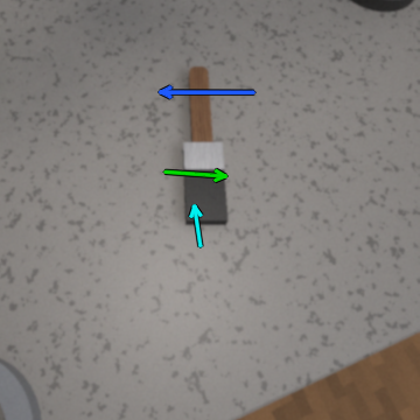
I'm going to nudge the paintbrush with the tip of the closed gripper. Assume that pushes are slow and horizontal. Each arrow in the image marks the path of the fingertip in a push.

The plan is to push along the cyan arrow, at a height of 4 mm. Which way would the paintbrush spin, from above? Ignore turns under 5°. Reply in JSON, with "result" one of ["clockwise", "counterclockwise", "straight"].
{"result": "straight"}
